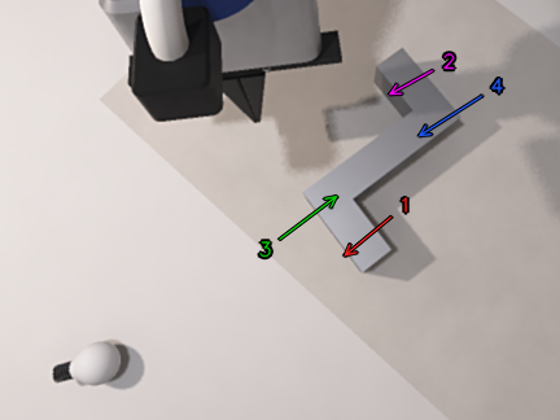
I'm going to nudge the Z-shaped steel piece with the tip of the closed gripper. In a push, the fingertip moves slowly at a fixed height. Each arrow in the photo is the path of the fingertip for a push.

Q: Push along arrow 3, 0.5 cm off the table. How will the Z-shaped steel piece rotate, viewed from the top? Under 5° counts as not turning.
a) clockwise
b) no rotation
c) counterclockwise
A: b
